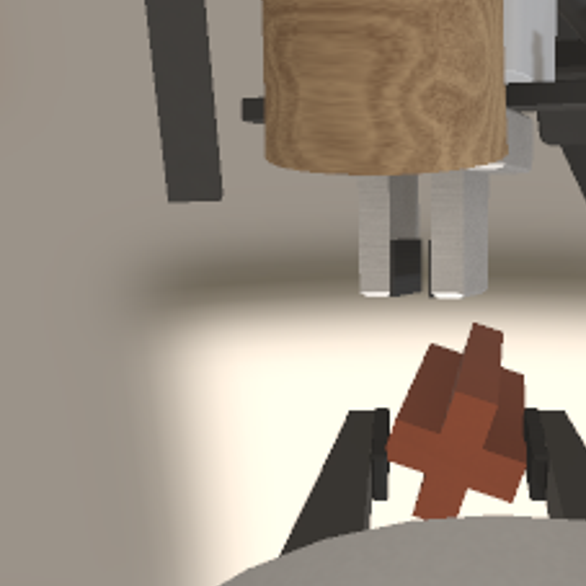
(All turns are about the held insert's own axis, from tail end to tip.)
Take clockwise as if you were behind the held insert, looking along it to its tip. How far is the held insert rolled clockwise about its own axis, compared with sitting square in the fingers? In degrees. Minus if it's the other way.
18
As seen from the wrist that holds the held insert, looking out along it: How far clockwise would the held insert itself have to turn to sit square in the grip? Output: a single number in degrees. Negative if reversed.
-18
